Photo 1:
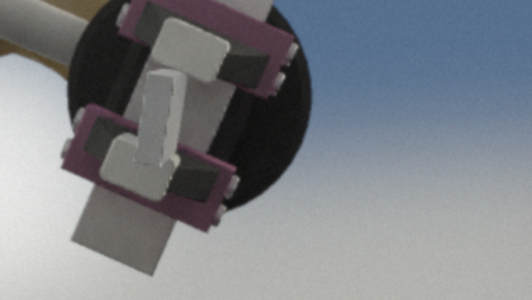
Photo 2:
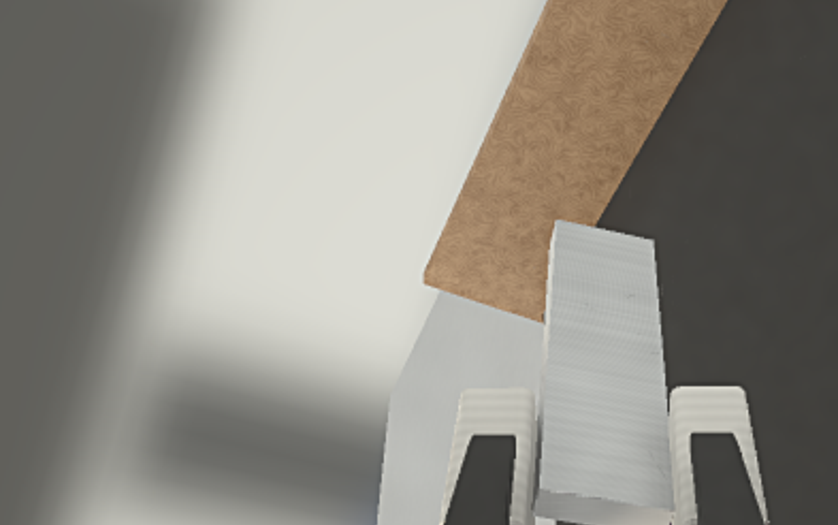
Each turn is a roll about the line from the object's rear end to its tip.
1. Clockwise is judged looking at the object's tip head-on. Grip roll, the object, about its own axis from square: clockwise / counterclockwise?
Counterclockwise
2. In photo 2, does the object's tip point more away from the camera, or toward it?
Away
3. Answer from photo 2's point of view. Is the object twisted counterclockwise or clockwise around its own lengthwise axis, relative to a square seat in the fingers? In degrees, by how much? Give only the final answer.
Clockwise, 15°
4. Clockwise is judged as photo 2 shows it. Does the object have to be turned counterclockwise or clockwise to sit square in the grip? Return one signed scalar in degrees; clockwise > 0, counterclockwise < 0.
-15
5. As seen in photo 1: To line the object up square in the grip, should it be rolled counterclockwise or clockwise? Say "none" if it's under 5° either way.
Clockwise
